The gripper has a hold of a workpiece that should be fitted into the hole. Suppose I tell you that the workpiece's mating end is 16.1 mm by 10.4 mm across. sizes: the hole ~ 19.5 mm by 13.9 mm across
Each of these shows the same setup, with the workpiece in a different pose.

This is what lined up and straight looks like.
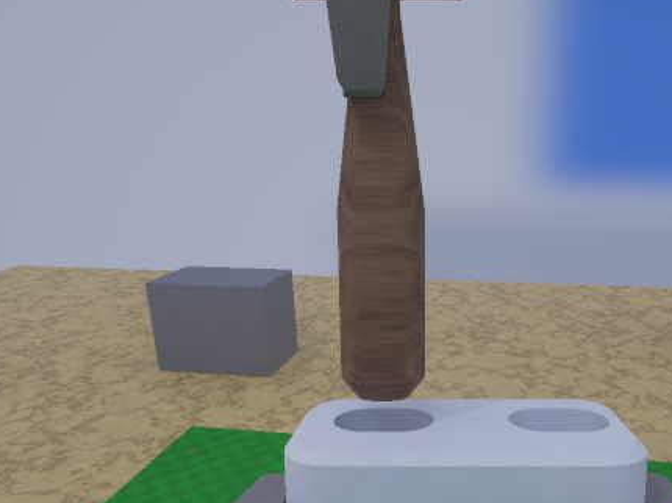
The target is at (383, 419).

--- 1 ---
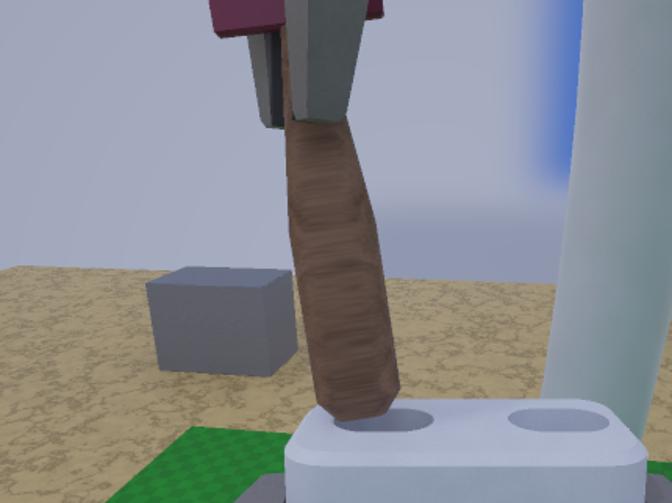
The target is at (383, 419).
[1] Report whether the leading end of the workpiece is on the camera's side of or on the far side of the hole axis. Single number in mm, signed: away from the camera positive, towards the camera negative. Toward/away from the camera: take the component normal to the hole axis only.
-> -2.1

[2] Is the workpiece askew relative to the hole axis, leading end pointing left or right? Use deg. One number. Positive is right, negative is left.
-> +8

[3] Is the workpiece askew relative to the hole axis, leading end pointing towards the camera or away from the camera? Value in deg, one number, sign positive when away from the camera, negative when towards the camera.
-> -5

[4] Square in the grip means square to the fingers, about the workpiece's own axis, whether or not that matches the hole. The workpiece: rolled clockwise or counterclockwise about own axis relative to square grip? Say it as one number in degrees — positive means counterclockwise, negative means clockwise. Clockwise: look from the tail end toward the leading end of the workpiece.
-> -29

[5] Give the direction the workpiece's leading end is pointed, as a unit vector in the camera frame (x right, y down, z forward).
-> [0.14, 0.98, 0.10]

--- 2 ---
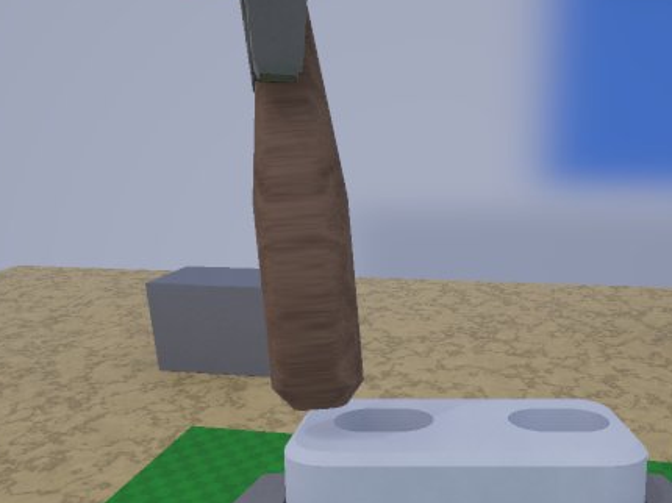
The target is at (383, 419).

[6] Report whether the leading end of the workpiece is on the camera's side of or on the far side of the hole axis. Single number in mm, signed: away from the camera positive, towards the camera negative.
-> -8.8

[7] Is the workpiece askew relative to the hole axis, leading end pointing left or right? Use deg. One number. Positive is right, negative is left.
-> +4

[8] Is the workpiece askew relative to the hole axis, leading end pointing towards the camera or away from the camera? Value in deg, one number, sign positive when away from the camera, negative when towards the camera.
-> -5

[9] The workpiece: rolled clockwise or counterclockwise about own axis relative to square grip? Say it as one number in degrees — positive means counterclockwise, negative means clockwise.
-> -19

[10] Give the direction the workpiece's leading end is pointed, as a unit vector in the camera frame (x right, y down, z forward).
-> [0.08, 0.99, 0.10]

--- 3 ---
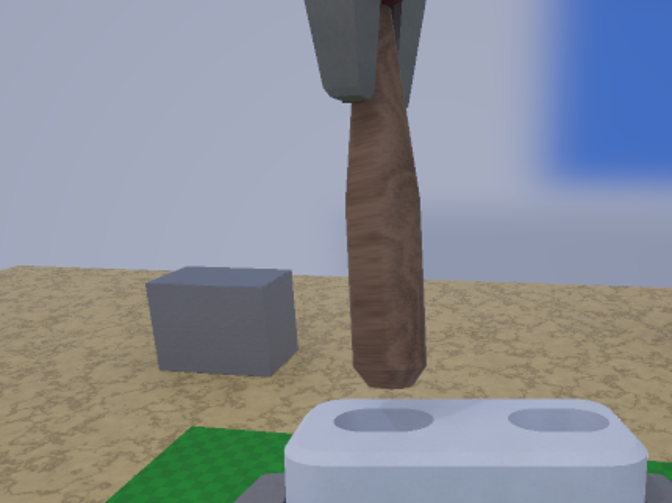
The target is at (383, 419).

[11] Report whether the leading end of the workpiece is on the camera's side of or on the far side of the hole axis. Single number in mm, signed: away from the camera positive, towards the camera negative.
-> +1.7

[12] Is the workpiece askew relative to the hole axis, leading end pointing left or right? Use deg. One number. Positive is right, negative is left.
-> +2

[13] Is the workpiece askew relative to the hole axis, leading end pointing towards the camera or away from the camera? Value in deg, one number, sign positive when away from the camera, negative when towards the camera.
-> -7

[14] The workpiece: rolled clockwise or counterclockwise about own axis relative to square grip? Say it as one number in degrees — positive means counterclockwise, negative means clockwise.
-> -20

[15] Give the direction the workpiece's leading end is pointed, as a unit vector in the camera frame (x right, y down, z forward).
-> [0.04, 1.00, 0.06]

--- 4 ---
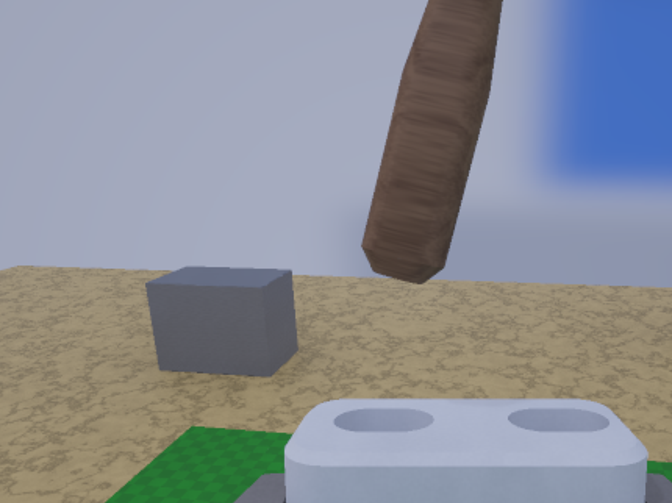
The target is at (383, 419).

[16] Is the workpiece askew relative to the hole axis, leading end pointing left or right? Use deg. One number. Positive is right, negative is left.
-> -14

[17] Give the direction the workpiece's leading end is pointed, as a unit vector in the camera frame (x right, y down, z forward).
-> [-0.25, 0.96, 0.16]

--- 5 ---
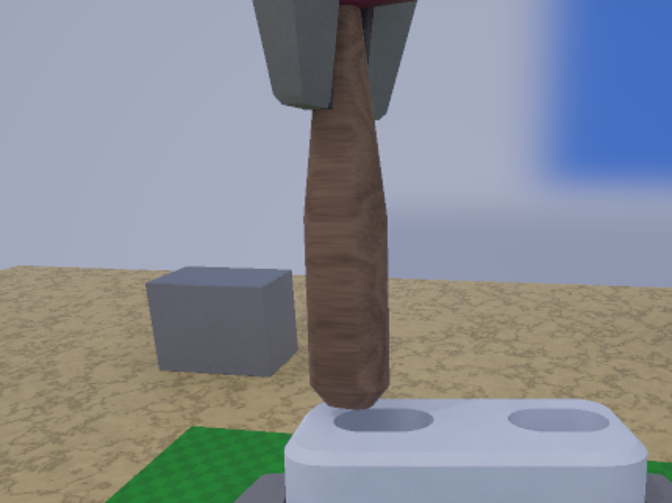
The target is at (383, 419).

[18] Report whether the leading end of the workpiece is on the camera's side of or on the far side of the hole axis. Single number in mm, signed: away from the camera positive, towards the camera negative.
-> +1.3

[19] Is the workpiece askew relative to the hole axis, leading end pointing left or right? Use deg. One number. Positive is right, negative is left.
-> 0

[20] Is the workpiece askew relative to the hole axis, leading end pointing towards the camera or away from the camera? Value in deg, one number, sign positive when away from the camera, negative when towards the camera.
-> 0

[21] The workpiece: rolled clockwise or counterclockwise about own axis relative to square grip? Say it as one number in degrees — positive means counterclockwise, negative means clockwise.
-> +14

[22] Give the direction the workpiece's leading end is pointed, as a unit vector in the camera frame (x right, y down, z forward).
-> [0.00, 0.99, 0.17]

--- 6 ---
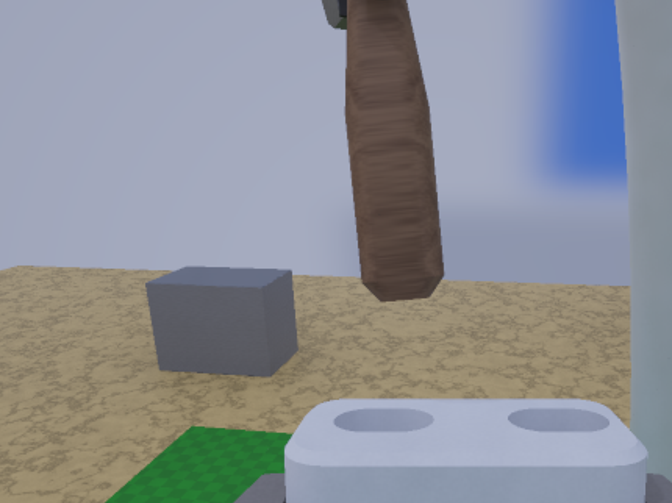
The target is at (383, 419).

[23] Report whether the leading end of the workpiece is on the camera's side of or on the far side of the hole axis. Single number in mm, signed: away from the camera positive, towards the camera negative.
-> +3.2

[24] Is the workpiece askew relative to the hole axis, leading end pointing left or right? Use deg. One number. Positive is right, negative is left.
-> +5

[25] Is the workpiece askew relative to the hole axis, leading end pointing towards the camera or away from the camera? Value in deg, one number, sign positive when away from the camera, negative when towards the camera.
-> -5

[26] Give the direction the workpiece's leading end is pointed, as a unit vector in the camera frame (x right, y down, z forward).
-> [0.09, 0.99, 0.08]

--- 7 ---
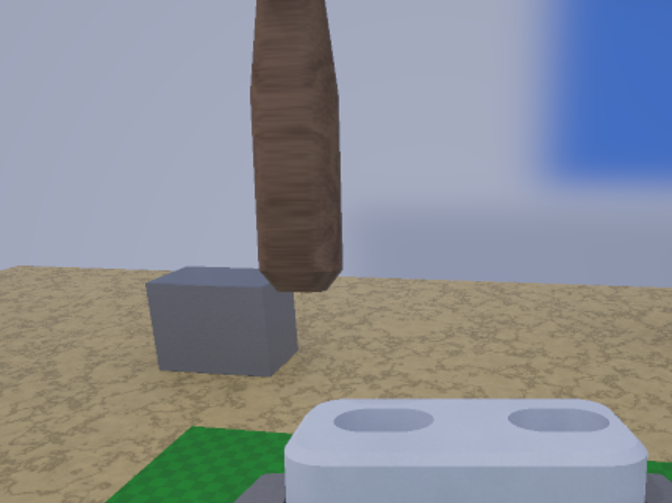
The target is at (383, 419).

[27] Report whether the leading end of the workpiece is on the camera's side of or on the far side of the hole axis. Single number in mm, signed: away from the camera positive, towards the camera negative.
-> +4.6

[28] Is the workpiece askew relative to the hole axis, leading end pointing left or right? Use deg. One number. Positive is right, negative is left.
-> 0

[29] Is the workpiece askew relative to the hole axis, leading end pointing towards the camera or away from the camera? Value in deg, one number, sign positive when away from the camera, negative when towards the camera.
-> 0

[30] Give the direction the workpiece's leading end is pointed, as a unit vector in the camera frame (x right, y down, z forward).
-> [0.00, 0.99, 0.17]
